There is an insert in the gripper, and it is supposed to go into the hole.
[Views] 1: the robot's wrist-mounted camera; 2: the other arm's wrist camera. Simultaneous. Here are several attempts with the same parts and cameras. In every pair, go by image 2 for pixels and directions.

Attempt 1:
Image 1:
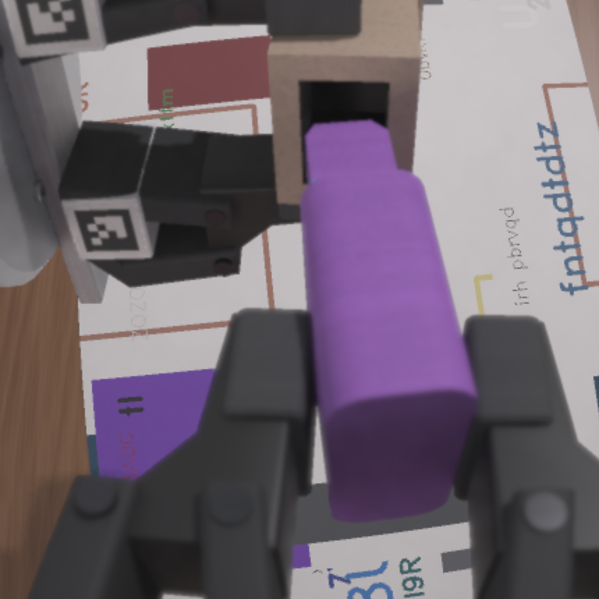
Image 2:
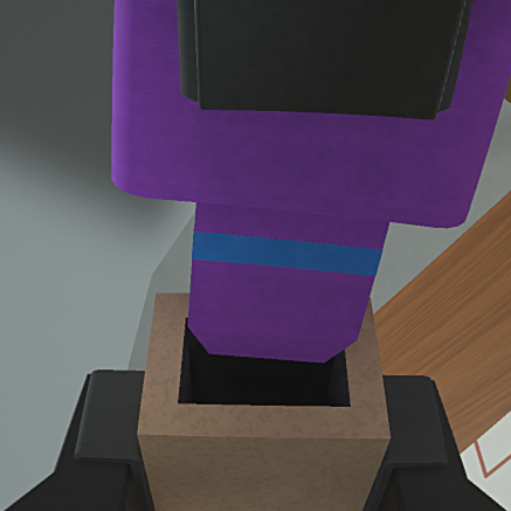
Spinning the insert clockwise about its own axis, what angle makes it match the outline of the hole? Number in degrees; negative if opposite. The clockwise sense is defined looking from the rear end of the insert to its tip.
0

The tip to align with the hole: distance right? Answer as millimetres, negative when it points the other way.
-0.1

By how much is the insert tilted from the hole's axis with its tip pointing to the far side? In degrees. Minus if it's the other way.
-9

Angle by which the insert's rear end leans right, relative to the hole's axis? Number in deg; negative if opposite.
+5

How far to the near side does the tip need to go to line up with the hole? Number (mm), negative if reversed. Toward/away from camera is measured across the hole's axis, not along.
0.0

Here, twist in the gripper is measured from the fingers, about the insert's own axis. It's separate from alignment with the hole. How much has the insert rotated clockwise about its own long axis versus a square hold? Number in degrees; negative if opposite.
0

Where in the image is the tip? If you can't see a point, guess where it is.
[266, 334]

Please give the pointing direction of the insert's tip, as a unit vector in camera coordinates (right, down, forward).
[-0.10, 0.75, 0.66]

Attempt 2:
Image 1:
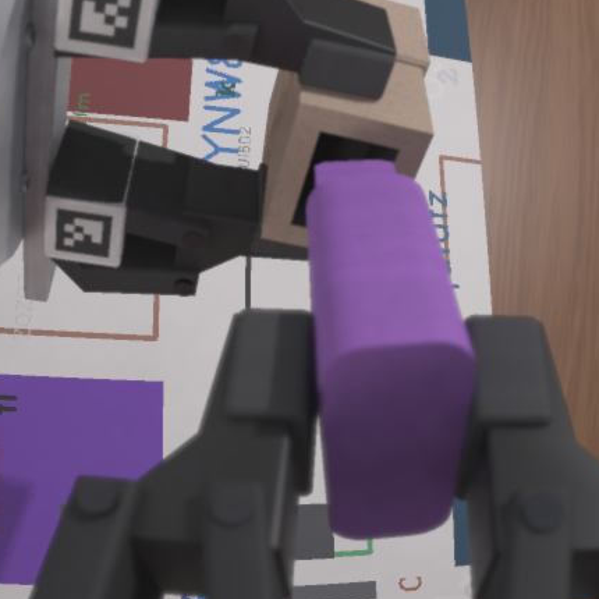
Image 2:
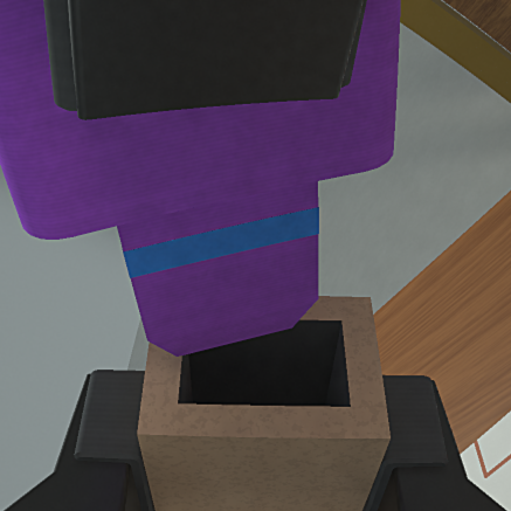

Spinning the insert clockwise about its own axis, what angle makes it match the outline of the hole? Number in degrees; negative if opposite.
+16

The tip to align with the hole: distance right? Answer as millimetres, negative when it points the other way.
+5.3

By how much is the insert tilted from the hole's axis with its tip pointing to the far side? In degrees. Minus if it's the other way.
-3

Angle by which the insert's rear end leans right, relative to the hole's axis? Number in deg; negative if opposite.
-5

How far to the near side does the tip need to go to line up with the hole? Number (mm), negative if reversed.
-0.2

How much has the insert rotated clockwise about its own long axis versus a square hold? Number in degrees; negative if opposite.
0

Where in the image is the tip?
[226, 317]

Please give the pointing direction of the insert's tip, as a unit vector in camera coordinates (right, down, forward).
[0.08, 0.68, 0.73]

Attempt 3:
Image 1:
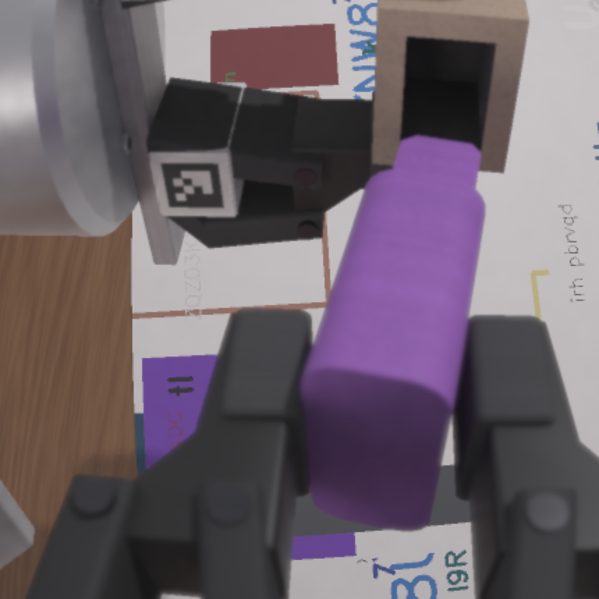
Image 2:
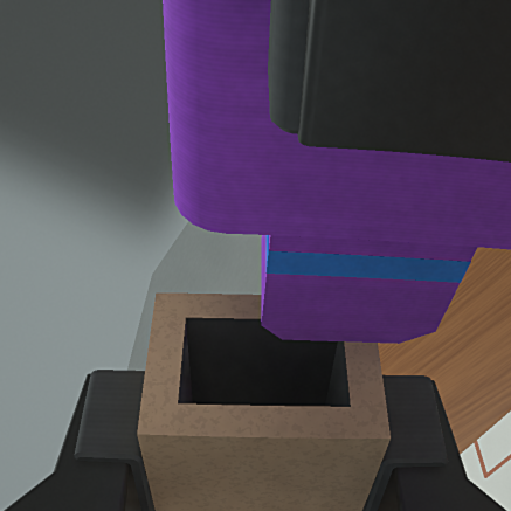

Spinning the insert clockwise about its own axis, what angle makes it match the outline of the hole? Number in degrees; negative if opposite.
0

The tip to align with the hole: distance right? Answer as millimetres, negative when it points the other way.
-9.3

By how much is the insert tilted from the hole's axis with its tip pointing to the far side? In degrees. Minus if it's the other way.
+7

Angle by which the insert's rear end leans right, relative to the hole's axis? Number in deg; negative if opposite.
+2

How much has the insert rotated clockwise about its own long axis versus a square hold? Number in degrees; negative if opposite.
0

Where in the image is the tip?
[339, 310]

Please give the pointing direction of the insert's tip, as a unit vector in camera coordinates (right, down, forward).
[-0.03, 0.53, 0.85]

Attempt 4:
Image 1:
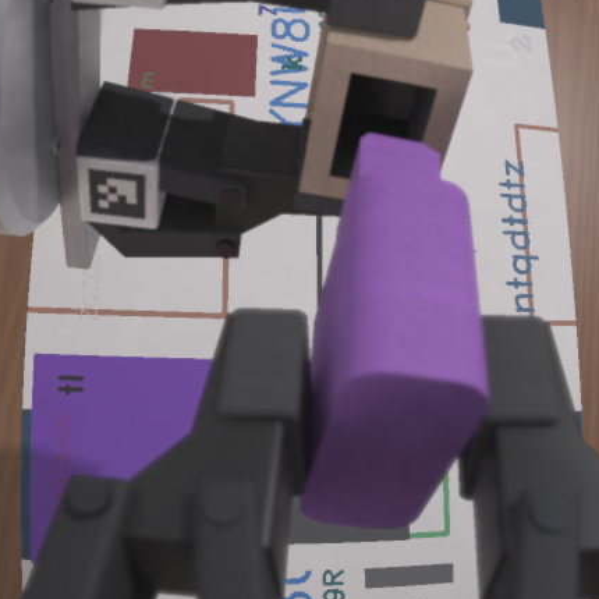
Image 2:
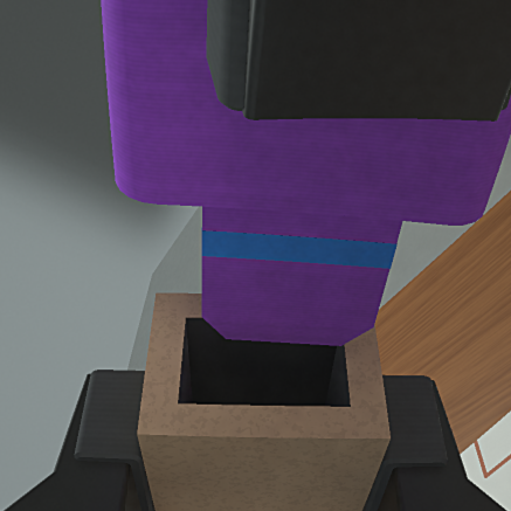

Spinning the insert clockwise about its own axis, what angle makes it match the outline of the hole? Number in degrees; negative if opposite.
-1

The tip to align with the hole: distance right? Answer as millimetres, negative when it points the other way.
-2.2

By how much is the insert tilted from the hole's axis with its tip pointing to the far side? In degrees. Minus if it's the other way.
-2

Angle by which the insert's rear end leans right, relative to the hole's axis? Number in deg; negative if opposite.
+2

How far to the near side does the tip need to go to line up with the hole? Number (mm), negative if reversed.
+1.7

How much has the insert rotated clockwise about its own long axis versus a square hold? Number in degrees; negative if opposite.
+11

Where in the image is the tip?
[284, 316]

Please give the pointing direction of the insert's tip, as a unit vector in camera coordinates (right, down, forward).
[-0.04, 0.66, 0.75]
